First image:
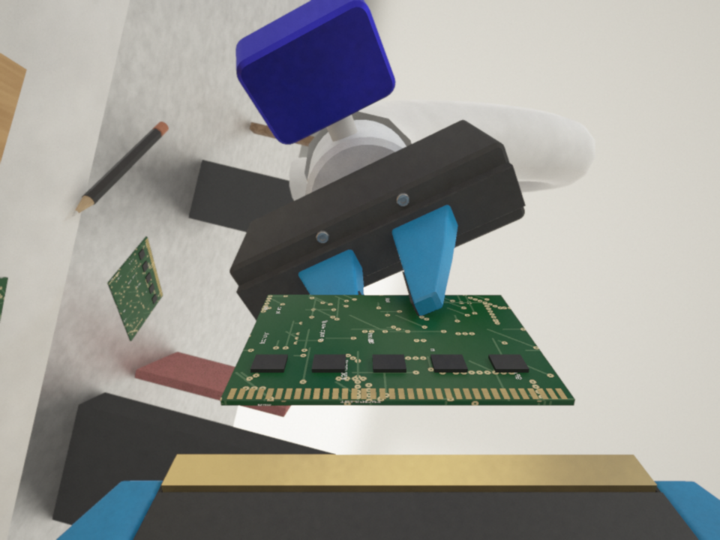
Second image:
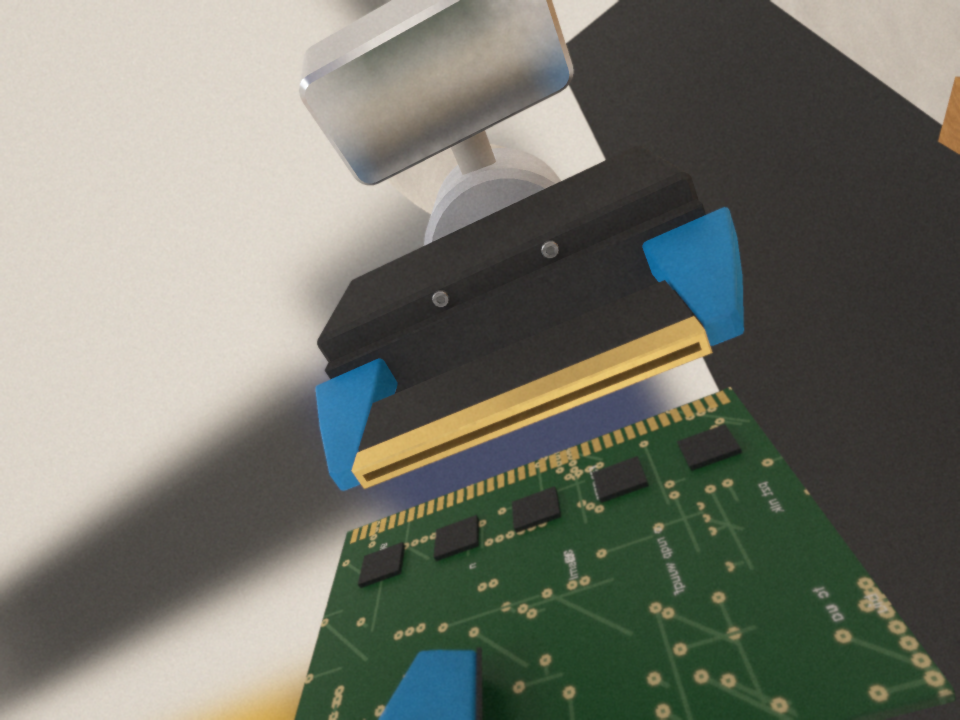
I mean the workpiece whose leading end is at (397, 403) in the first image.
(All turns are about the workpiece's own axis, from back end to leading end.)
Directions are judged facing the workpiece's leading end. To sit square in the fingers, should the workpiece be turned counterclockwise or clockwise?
Counterclockwise
